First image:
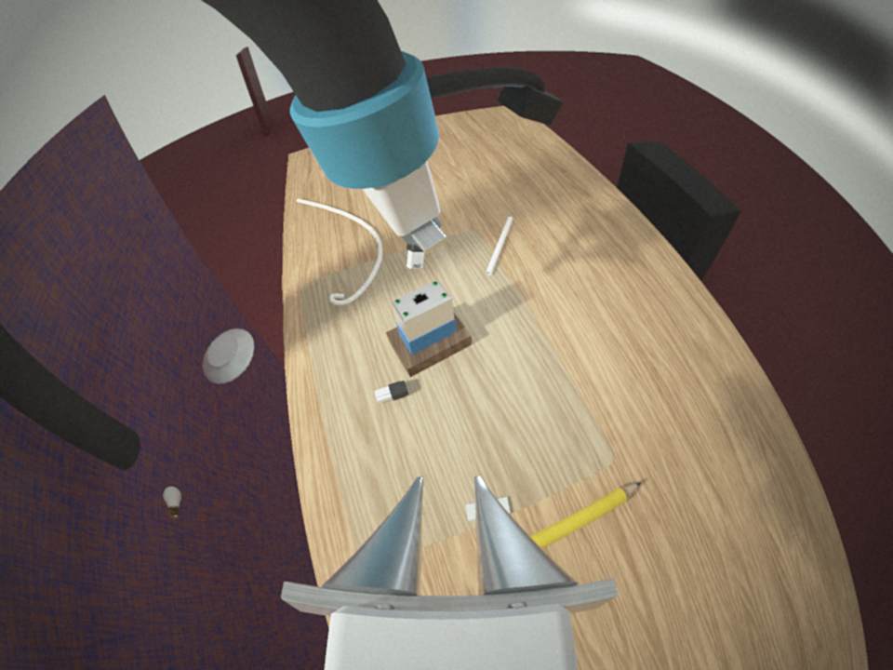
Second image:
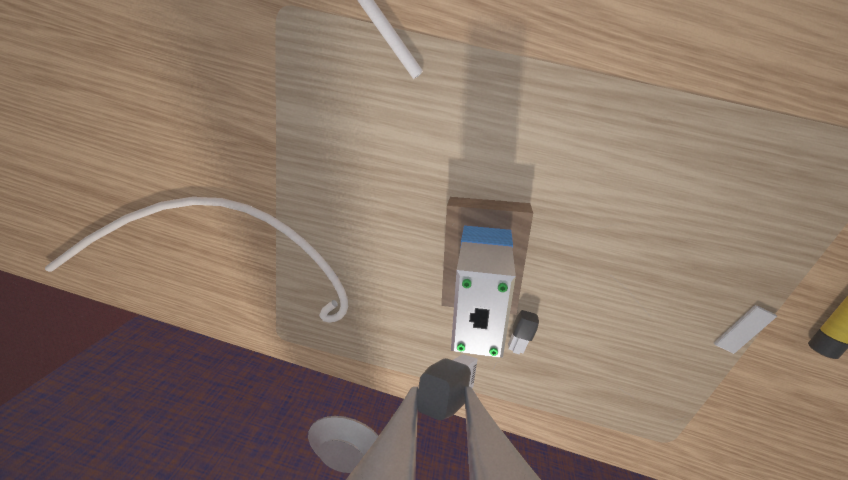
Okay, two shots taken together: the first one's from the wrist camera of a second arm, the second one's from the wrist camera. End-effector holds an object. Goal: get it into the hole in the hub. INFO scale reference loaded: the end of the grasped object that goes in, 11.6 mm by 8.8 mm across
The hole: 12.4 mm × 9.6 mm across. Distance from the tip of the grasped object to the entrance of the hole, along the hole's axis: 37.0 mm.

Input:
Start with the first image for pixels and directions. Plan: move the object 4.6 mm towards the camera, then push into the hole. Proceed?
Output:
Not yet. Tilt the object's rear end 16° left and 29° towards the camera, pivoting on its tip. Then make that move, and guide it straight in.
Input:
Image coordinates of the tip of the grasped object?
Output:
(414, 267)
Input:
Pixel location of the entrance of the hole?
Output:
(420, 298)
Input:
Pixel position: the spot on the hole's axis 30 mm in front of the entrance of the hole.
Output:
(416, 276)
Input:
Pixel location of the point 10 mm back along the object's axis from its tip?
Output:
(415, 256)
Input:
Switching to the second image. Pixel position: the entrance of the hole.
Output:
(481, 318)
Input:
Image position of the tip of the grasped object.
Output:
(468, 370)
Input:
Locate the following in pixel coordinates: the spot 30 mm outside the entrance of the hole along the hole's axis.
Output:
(479, 361)
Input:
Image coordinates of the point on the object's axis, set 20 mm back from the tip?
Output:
(447, 385)
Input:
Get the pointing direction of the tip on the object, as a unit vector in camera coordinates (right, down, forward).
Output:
[0.45, 0.06, 0.89]
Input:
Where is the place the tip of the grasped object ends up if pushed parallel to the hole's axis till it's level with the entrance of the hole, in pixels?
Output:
(472, 315)
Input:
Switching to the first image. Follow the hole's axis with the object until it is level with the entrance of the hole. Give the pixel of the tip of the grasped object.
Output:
(420, 295)
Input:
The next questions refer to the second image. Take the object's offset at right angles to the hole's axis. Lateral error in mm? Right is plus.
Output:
-4.3 mm
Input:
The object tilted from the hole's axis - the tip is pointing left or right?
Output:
Right
